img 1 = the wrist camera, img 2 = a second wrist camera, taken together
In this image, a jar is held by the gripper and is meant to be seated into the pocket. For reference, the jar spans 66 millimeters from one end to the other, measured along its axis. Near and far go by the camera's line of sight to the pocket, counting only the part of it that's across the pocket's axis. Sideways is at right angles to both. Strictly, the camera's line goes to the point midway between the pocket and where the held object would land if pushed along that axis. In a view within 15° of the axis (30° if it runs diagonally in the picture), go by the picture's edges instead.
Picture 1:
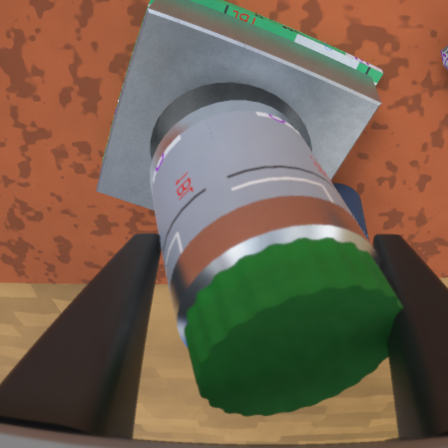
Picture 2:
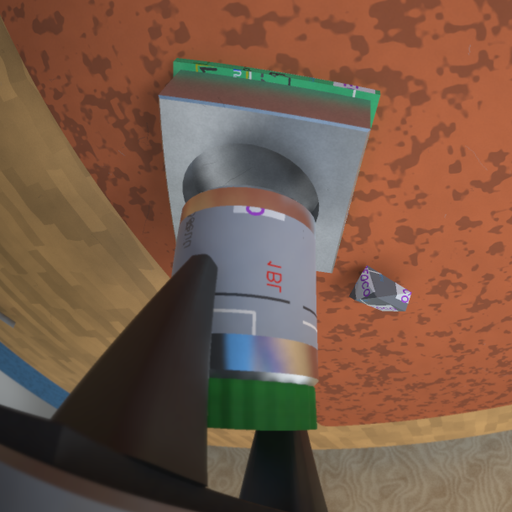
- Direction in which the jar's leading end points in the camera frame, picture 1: [-0.33, -0.65, 0.69]
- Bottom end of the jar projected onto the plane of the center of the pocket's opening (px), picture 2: [253, 202]
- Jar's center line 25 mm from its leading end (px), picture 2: [243, 291]
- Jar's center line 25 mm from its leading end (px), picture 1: [249, 224]
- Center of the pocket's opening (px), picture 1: [230, 156]
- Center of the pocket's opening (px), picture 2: [248, 203]
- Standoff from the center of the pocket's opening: 8.2 mm

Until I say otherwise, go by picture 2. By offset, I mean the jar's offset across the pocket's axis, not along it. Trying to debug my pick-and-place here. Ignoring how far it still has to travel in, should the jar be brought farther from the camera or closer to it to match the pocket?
Farther
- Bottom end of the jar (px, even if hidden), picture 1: [227, 167]
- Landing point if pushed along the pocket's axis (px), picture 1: [230, 151]
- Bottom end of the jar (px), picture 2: [248, 219]

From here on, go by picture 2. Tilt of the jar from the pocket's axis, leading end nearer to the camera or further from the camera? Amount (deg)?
14.5° nearer

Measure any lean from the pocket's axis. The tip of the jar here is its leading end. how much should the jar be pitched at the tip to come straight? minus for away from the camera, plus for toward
-14.5°
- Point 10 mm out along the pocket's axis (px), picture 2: [242, 223]

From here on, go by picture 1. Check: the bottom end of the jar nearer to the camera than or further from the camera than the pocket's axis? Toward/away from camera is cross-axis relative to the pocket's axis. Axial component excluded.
Nearer

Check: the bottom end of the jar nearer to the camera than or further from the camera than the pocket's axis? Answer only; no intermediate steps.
Nearer
